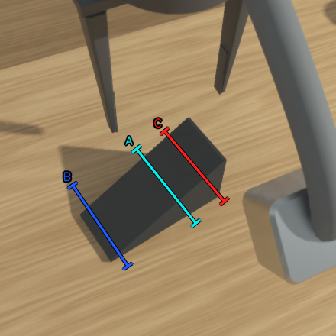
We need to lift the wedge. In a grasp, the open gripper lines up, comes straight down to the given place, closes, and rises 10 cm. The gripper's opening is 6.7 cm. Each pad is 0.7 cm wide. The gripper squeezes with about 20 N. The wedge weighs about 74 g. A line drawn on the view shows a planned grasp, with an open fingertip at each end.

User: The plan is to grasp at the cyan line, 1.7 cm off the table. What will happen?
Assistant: It's held firmly, and lifts cleanly.
